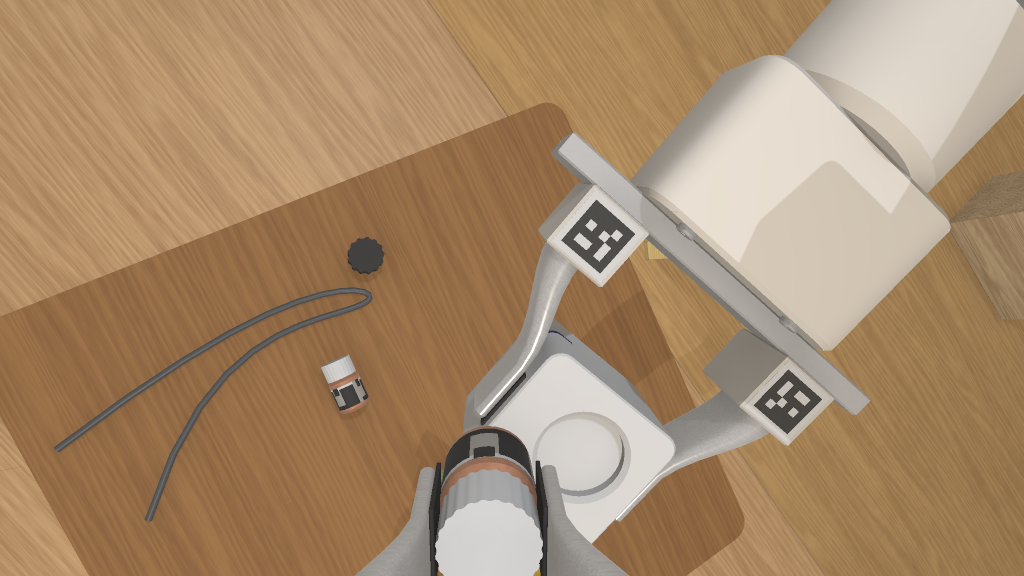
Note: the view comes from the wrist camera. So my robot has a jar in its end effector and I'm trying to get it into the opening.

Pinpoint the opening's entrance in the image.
(581, 458)

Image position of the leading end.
(487, 463)

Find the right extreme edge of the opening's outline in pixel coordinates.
(625, 450)

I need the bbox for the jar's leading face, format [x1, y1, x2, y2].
[453, 430, 522, 495]

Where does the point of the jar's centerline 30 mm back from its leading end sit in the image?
(489, 533)

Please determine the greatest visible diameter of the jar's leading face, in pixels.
69 px

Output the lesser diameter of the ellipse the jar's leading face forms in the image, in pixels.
64 px

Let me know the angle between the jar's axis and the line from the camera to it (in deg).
25 degrees

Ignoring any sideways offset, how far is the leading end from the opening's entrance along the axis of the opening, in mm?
1 mm

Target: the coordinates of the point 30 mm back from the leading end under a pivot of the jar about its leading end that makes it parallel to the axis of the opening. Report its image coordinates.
(488, 540)

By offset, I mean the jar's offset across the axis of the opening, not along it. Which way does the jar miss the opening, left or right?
left

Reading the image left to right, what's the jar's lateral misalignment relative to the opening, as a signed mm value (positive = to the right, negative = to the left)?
-23 mm

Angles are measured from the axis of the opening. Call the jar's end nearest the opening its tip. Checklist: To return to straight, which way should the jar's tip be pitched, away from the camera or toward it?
The tip should be pitched 3° toward the camera.

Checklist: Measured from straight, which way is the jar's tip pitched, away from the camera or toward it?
The tip is pitched 3° away from the camera.

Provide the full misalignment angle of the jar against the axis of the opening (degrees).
3 degrees
